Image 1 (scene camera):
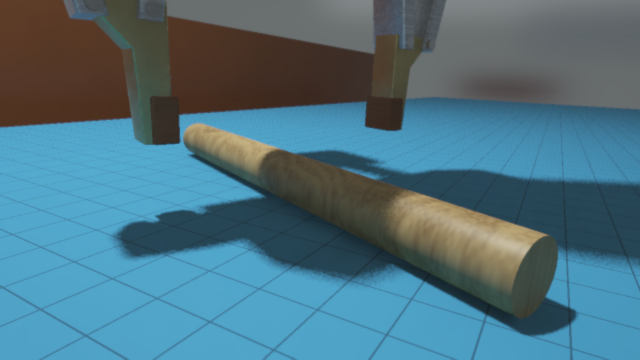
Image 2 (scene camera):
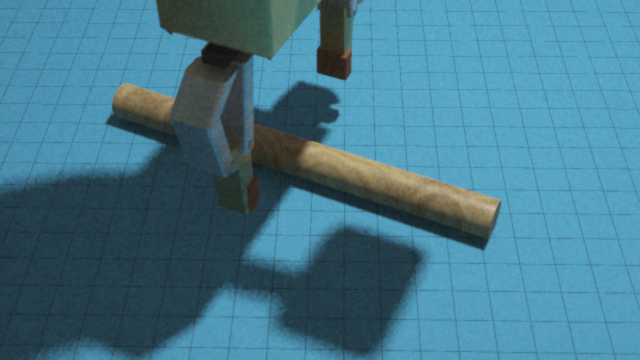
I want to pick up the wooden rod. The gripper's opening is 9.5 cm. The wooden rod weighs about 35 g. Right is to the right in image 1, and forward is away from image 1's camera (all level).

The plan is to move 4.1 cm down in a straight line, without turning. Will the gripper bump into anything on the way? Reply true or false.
true
